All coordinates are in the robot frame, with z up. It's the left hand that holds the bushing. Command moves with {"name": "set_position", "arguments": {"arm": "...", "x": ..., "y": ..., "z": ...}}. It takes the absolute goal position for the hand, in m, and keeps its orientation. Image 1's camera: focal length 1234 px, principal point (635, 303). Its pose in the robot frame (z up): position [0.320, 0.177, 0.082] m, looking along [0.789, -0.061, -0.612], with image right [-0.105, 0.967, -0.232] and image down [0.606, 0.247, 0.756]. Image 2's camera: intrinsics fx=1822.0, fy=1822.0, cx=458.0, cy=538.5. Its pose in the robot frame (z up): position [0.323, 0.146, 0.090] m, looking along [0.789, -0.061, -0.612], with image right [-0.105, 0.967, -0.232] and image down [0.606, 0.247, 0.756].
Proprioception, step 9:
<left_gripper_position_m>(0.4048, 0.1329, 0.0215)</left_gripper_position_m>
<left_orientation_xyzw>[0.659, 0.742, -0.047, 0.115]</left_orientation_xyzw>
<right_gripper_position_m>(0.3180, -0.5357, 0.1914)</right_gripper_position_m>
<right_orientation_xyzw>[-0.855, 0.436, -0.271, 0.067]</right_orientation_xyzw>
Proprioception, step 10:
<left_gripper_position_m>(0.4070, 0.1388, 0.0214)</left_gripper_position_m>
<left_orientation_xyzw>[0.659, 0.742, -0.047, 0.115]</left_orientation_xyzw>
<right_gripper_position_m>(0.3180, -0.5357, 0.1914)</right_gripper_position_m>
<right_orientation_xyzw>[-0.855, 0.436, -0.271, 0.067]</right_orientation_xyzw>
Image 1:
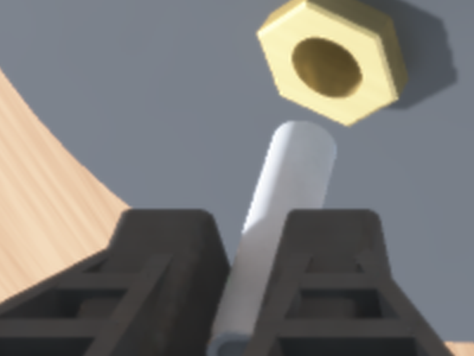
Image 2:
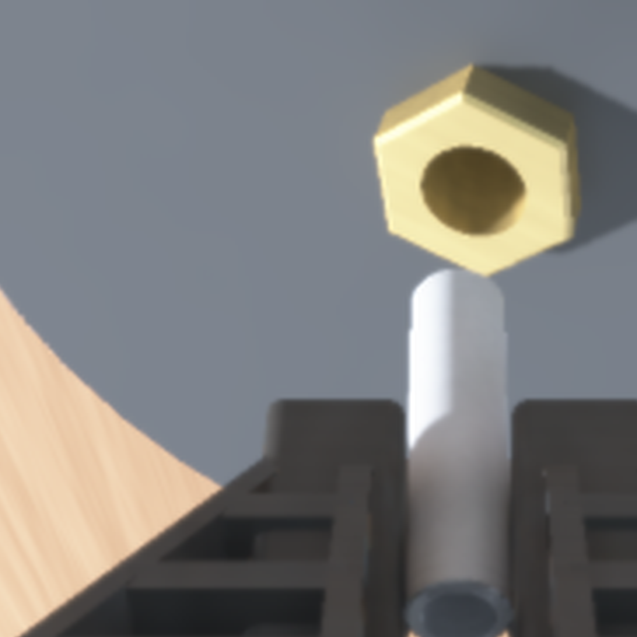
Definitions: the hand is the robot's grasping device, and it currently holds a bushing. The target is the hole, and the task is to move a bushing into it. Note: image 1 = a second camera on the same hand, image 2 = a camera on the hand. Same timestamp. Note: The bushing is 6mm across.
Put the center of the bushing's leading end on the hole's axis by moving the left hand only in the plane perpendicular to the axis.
{"name": "set_position", "arguments": {"arm": "left", "x": 0.4046, "y": 0.1377, "z": 0.0212}}
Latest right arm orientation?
[-0.855, 0.436, -0.271, 0.067]
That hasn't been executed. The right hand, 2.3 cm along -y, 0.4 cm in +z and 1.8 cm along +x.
{"name": "set_position", "arguments": {"arm": "right", "x": 0.3360, "y": -0.5587, "z": 0.1954}}
